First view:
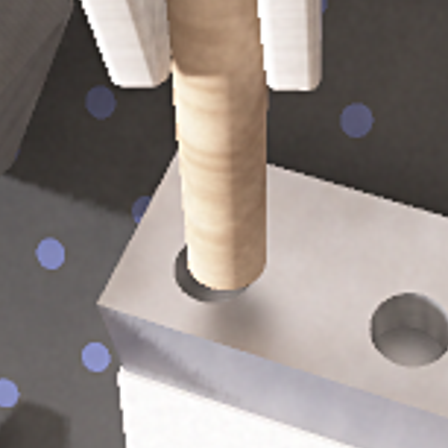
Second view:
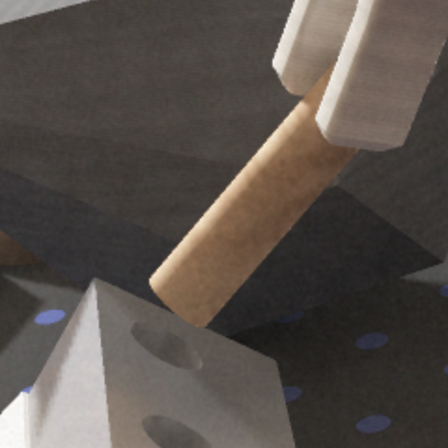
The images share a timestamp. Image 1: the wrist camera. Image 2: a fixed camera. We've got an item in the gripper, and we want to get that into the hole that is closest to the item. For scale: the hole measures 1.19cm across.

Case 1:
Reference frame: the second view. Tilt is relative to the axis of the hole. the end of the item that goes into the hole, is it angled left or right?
left
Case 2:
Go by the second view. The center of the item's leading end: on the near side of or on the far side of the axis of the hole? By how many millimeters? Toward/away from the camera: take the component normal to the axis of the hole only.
4.5 mm to the near side
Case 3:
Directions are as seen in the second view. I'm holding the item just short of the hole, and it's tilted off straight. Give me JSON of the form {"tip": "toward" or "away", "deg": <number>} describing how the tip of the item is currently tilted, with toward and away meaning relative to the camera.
{"tip": "toward", "deg": 4}
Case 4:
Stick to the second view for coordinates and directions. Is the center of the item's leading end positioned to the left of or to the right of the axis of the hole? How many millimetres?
1.7 mm left
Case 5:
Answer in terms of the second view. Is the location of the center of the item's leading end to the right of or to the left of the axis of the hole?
left
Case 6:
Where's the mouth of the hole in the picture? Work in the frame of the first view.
[214, 267]
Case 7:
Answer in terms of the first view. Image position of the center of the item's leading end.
[227, 260]
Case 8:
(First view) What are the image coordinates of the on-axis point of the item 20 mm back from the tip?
[222, 147]
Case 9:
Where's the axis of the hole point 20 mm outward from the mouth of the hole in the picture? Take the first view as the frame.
[199, 184]
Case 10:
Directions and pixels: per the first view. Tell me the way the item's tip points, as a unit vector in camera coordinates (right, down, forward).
[-0.07, 0.59, 0.80]
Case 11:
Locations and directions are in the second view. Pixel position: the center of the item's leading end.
[178, 302]
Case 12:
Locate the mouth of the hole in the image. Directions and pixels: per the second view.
[166, 346]
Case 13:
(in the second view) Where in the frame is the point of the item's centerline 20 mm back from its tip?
[267, 198]
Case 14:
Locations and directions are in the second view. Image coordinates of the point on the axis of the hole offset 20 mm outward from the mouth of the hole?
[232, 232]
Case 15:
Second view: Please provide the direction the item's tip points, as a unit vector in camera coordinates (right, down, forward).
[-0.63, 0.70, 0.33]
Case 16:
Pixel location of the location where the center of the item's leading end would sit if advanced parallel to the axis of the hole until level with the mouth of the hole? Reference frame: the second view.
[150, 349]
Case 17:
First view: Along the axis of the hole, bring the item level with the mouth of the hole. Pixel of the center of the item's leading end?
[232, 291]
